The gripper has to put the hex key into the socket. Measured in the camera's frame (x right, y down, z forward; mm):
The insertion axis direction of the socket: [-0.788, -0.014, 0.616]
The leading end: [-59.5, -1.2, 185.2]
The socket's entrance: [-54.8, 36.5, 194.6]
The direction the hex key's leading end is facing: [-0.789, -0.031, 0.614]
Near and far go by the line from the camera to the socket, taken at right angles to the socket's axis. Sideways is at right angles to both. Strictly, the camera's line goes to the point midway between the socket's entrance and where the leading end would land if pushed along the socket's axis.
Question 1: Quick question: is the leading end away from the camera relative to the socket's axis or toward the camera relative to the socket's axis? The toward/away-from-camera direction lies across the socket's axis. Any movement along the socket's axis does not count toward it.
toward

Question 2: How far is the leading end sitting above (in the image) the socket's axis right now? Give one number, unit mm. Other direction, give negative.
35.4

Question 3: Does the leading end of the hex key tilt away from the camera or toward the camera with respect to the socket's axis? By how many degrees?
0°

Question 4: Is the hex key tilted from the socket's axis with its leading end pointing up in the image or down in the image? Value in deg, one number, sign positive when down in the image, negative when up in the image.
-1
